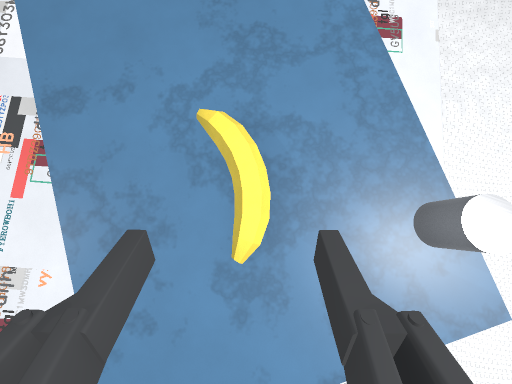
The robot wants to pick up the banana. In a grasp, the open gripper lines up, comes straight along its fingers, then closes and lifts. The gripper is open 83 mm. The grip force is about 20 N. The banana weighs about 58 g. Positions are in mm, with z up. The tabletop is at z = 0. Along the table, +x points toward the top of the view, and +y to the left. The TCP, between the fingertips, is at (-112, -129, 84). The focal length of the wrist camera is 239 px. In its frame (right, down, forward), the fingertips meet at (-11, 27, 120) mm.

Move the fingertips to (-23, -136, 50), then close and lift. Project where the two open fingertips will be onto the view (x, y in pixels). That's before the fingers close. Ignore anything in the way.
(190, 111) and (309, 111)

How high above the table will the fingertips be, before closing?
50 mm

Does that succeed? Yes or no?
No
